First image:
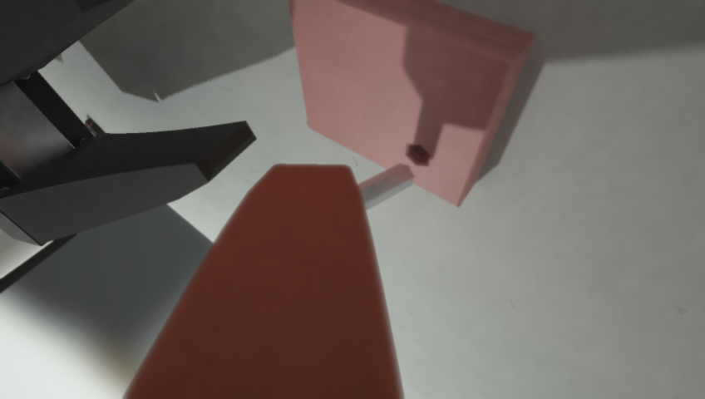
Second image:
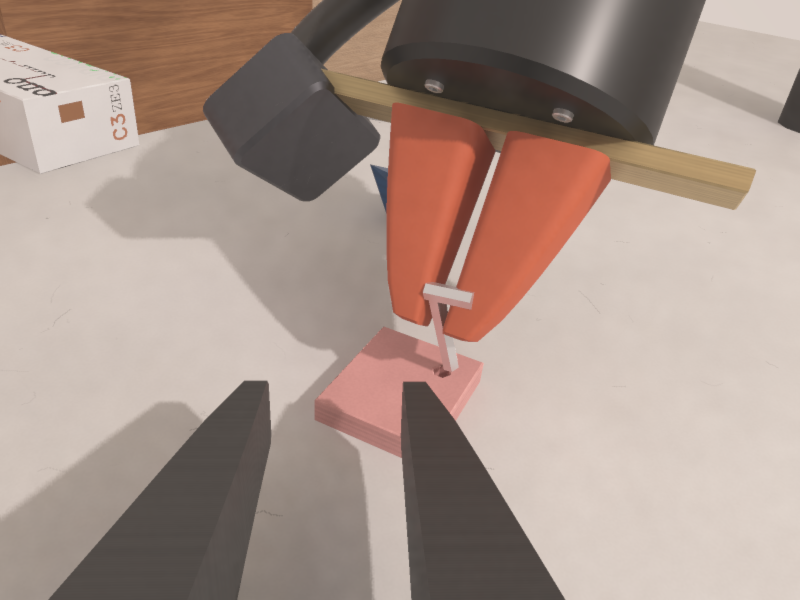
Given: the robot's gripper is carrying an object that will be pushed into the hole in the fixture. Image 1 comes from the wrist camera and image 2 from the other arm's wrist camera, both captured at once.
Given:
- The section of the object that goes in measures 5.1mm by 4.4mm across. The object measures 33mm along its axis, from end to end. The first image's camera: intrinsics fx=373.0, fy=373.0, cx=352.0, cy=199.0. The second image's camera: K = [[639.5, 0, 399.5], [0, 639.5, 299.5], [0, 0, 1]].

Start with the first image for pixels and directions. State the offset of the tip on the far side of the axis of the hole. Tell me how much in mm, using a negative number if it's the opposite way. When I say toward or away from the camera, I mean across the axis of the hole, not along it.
3
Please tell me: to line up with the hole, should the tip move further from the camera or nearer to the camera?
nearer
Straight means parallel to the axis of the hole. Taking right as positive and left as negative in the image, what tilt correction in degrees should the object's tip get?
-19°
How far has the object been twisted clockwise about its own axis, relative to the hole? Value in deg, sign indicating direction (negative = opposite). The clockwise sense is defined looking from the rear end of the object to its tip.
1
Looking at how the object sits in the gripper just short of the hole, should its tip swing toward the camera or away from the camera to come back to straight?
Its tip should swing 3° toward the camera.
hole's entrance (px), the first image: [417, 155]
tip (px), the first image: [406, 173]
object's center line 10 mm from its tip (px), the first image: [368, 193]
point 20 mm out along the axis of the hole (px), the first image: [359, 225]
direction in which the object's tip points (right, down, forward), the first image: [0.79, -0.41, 0.46]
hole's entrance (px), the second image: [441, 371]
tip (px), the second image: [450, 366]
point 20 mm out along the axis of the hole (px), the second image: [449, 317]
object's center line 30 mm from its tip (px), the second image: [436, 294]
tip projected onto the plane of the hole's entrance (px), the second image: [449, 374]
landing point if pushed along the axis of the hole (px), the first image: [415, 163]
